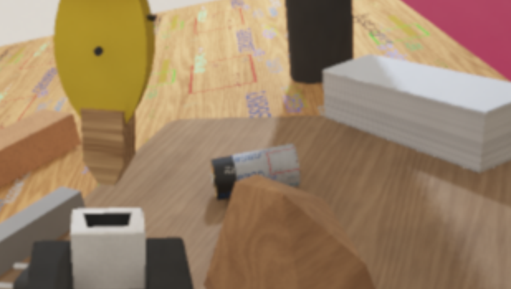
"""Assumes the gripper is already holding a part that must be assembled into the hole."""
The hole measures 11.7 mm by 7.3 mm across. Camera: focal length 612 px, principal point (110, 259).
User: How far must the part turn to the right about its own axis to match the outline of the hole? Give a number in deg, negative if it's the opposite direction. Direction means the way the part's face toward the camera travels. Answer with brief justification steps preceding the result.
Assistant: Across its leading end, its midline runs from (98, 181) to (117, 183)
Matched to the hole, that would run from (97, 182) to (118, 181)
So it's rolled about 18° to the left
Answer: 18
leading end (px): (108, 182)
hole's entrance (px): (107, 219)
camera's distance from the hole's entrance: 14.2 cm
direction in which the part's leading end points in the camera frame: [0.02, 0.85, 0.52]
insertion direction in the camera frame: [0.02, 0.85, 0.52]
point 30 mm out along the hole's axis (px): (104, 90)
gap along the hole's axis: 8.3 mm
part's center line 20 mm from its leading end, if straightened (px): (105, 95)
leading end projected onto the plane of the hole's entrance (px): (108, 214)
